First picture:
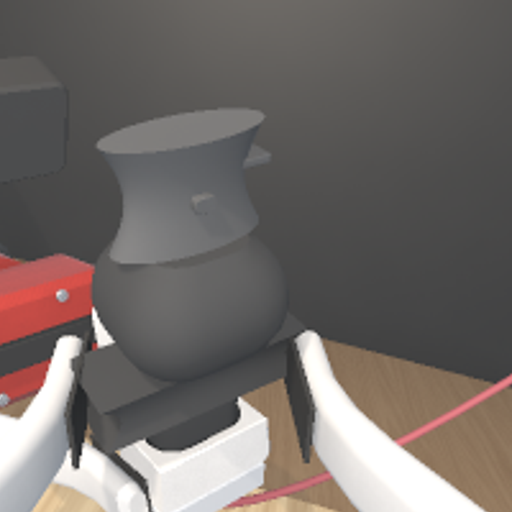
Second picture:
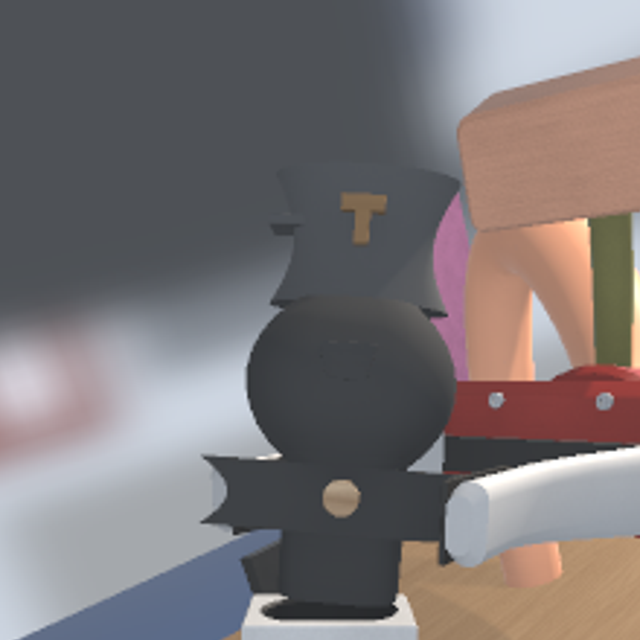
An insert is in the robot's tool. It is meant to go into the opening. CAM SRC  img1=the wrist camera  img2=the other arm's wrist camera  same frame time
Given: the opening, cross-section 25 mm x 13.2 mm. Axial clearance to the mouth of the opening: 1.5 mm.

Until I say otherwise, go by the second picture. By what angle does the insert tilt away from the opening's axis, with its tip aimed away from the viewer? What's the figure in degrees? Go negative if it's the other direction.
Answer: -6
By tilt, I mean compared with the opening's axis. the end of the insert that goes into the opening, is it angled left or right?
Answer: left
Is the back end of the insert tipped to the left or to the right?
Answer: right
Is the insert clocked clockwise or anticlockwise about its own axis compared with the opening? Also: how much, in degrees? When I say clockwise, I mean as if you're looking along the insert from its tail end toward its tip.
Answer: clockwise, 5 deg
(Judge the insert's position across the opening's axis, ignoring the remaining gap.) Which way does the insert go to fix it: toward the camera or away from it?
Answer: Toward the camera, 2 mm.
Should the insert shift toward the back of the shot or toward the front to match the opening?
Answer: Toward the front
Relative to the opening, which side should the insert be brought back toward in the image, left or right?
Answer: Left
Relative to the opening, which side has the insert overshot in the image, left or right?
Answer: Right
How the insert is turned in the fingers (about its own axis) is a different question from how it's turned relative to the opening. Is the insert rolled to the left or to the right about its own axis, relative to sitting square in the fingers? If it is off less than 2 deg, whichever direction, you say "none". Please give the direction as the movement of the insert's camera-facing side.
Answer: right
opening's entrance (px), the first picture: x=192, y=421
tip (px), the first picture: x=192, y=423
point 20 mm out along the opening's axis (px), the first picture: x=191, y=354
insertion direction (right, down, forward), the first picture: [0.01, 0.86, 0.51]
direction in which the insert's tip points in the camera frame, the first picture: [0.01, 0.79, 0.61]
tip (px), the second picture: x=336, y=598
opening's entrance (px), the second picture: x=329, y=609
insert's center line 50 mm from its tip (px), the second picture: x=357, y=321
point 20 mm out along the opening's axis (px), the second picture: x=328, y=504
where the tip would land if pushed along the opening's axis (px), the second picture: x=336, y=605
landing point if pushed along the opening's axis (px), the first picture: x=192, y=428
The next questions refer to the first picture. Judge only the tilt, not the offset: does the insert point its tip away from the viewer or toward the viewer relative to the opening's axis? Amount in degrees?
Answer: away, 7 deg
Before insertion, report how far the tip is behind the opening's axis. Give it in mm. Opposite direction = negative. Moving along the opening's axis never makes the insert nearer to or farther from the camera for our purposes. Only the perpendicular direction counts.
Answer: -3
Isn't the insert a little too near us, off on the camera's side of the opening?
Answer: Yes
